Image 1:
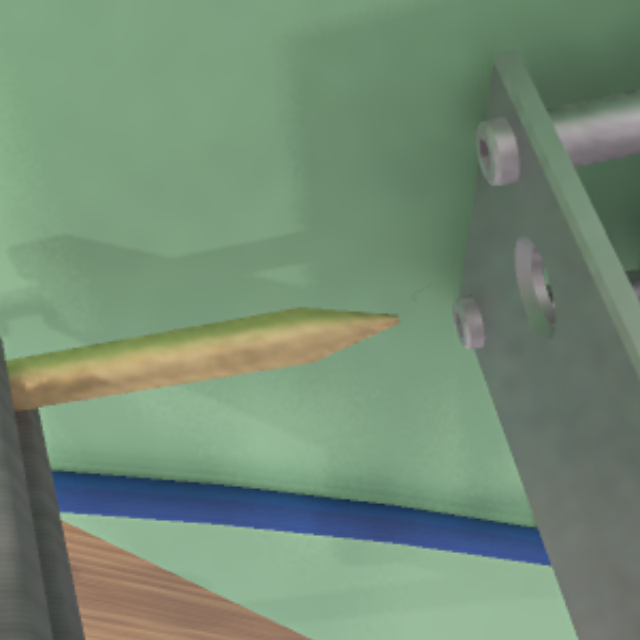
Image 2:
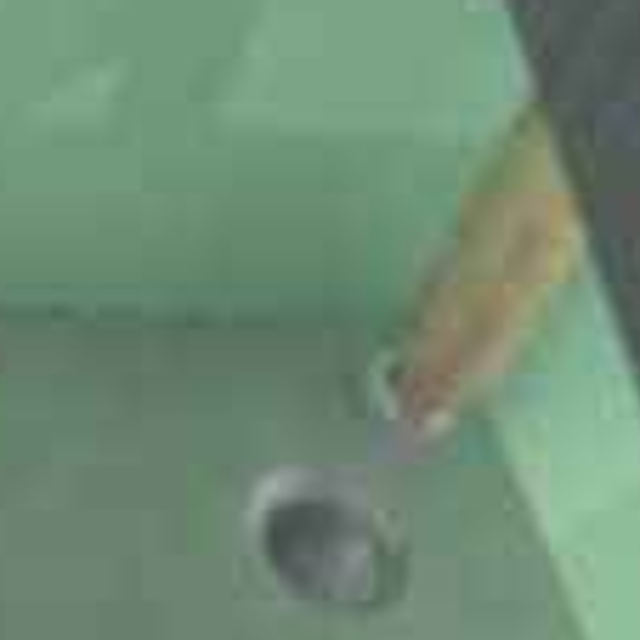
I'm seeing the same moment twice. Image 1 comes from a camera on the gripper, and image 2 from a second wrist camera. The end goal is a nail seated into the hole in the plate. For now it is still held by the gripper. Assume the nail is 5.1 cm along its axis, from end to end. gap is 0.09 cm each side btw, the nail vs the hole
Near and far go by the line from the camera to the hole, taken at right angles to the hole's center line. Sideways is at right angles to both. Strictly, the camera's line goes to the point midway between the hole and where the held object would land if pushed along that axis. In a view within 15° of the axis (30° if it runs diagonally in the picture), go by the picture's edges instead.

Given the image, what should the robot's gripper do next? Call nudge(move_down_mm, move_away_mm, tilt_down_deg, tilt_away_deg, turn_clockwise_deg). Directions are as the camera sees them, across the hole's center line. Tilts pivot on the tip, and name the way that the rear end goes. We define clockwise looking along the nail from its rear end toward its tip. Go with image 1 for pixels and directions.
nudge(-0.6, 0.4, 0, 0, 0)
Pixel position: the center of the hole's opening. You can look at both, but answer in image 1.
[534, 288]
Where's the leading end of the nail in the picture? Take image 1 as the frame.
[398, 319]
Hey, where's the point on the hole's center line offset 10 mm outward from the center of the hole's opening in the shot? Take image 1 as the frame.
[402, 311]
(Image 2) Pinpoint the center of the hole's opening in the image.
[328, 537]
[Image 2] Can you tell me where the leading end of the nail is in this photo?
[401, 433]
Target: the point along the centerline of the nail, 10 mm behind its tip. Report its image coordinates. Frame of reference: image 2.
[472, 309]
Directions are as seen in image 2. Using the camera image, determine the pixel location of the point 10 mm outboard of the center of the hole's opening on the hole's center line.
[391, 427]
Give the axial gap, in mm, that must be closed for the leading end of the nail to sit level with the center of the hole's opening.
10.5 mm
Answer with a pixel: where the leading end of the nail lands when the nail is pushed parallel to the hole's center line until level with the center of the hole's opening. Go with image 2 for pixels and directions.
[334, 549]
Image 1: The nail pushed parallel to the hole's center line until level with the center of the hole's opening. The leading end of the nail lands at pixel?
[537, 295]
